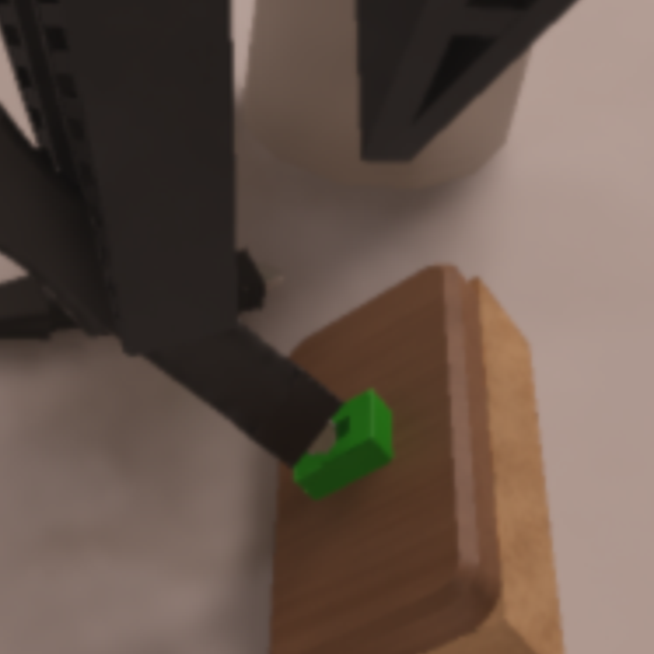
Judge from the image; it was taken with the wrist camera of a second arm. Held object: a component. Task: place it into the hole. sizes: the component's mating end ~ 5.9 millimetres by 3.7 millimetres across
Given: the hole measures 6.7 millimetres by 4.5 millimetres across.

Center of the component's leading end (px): [329, 444]
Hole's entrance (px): [332, 433]
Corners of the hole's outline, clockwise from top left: [314, 433], [349, 414], [349, 433], [314, 452]
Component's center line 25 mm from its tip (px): [230, 368]
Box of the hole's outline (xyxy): [314, 414, 349, 452]
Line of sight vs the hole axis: 58°
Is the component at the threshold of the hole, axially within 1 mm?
Yes
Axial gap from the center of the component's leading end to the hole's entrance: 0.9 mm
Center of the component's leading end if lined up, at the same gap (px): [328, 429]
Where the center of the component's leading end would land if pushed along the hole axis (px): [332, 448]
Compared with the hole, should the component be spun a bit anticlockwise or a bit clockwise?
clockwise
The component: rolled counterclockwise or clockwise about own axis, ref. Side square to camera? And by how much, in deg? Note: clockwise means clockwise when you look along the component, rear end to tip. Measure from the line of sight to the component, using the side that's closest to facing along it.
Can't tell exactly from this view: probably between 12° clockwise and 30° counterclockwise. I'd look again from closer, or from another side.
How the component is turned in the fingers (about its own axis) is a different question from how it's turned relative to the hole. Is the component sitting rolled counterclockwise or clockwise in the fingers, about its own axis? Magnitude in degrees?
Unclear from this view: probably between 22° clockwise and 20° counterclockwise. A closer look or another angle would help.
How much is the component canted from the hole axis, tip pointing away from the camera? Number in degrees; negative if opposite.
12
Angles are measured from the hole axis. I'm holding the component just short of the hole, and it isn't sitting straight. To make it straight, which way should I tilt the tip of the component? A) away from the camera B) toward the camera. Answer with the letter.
B
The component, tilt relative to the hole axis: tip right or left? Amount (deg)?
7° right
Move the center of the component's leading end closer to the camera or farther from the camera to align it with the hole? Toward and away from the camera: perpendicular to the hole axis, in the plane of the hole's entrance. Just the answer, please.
Farther
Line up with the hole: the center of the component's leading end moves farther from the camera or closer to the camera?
Farther
